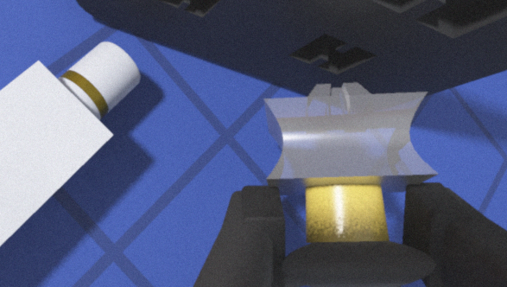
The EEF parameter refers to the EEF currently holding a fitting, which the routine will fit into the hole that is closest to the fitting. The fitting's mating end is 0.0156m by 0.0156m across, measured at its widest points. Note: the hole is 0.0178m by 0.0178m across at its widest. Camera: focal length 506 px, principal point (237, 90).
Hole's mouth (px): (331, 55)
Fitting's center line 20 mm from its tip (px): (341, 166)
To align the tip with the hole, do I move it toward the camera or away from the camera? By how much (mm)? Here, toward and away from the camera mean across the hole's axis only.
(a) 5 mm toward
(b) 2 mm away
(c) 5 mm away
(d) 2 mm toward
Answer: c
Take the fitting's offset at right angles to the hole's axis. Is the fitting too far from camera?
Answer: No
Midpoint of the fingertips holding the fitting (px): (341, 217)
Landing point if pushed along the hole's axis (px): (339, 47)
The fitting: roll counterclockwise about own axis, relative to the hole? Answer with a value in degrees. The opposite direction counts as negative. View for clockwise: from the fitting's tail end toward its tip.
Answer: +33
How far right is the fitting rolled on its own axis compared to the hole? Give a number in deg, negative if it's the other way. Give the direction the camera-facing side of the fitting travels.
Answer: -33
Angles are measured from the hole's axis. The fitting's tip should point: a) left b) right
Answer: b
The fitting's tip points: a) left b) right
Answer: a
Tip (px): (335, 89)
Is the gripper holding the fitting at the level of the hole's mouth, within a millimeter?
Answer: No
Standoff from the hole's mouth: 12 mm
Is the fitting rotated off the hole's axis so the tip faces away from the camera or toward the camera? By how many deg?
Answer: 5° toward
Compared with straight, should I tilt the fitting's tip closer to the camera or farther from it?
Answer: Farther from the camera.
